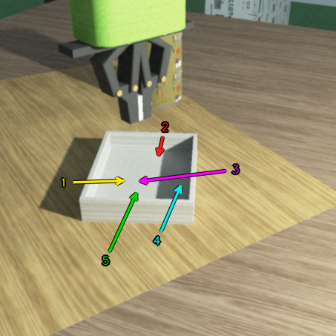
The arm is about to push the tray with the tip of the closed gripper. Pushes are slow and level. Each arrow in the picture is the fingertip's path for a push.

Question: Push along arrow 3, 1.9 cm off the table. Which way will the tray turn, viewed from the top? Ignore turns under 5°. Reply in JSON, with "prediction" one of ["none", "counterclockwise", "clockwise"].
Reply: {"prediction": "clockwise"}
